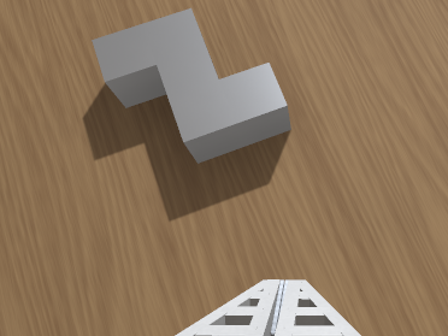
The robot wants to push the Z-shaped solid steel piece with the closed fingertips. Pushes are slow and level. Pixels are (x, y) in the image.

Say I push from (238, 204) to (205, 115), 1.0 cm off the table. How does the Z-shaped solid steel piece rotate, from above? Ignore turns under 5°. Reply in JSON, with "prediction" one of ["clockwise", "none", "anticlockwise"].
{"prediction": "none"}
